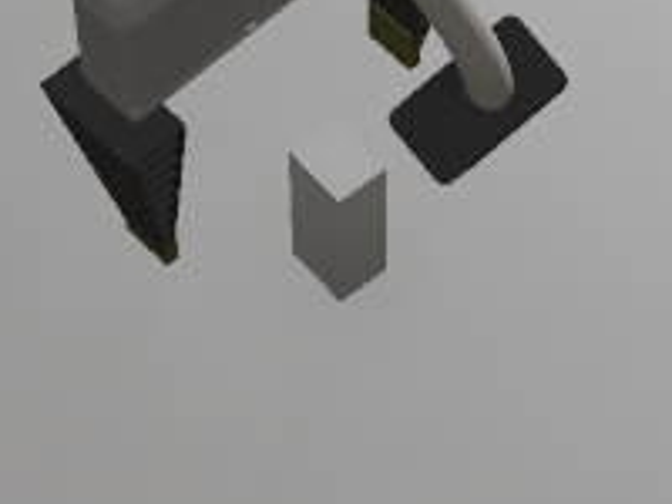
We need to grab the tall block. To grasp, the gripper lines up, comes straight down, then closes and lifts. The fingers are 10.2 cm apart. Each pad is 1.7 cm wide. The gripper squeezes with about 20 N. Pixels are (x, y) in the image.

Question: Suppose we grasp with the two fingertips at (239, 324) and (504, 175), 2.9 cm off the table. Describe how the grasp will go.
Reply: It's held firmly, and lifts cleanly.
